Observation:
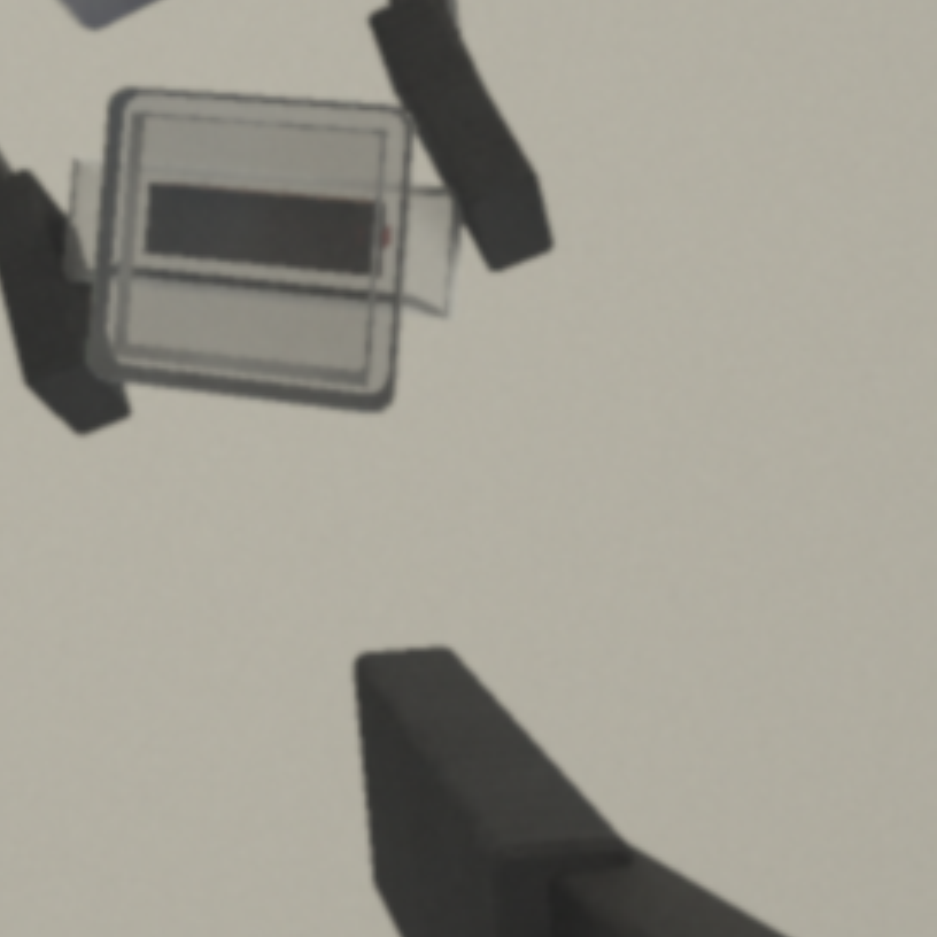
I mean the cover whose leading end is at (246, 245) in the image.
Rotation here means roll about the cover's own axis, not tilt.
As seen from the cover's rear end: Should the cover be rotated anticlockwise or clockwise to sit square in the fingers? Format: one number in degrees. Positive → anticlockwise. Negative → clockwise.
-28.4
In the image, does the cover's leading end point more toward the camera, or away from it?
Toward
